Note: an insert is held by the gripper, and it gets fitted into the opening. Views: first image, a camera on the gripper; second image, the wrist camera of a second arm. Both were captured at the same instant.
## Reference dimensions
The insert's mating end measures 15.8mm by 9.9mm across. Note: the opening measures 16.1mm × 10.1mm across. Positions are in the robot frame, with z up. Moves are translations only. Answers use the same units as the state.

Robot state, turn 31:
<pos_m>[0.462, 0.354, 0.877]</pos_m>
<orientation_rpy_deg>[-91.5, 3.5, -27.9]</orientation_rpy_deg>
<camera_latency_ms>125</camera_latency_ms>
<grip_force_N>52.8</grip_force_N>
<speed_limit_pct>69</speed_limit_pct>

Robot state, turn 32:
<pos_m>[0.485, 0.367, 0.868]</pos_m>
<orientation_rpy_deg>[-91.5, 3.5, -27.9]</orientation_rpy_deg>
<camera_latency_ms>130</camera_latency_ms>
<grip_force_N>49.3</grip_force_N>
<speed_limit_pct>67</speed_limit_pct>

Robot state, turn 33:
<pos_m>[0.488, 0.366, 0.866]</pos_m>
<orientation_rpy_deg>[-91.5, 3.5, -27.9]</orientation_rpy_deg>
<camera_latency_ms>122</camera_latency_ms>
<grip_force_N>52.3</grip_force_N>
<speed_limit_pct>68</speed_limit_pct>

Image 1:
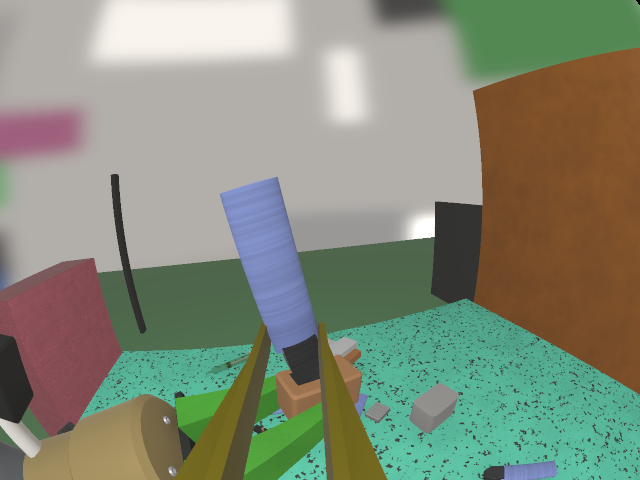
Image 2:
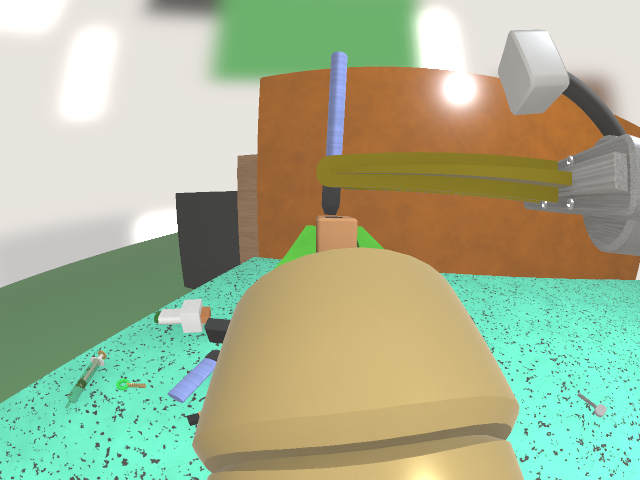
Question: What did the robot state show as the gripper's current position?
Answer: [0.488, 0.366, 0.866]
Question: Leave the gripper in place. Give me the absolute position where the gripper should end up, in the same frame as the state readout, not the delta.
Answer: [0.488, 0.366, 0.866]
